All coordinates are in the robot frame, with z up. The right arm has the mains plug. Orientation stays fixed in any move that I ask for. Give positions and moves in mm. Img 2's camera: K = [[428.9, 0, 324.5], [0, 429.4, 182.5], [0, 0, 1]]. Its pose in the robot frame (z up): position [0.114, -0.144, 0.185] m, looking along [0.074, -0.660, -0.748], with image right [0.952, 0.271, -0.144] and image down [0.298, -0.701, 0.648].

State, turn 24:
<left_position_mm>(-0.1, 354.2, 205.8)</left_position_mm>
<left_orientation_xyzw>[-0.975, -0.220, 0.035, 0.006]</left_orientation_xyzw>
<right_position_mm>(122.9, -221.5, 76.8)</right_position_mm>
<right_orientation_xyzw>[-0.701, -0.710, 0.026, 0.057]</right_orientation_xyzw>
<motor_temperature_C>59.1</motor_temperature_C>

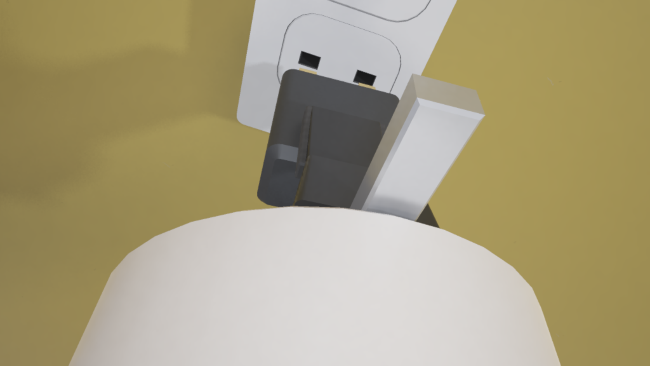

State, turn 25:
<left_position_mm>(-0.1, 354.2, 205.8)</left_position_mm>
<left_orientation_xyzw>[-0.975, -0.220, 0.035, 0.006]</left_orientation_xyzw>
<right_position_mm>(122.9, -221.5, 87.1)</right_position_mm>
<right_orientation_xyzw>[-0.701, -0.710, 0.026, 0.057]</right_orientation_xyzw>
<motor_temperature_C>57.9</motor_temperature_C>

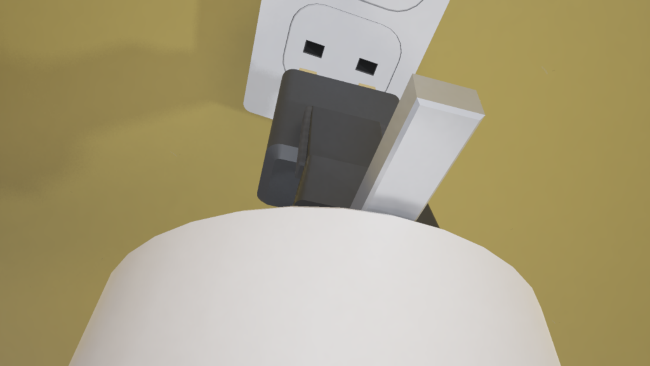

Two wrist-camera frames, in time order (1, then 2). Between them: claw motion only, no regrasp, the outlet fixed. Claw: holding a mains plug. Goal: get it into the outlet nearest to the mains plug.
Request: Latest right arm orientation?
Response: [-0.701, -0.710, 0.026, 0.057]

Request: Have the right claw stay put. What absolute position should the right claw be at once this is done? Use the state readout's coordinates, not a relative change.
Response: (122.9, -221.5, 87.1)

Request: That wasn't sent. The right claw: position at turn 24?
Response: (122.9, -221.5, 76.8)
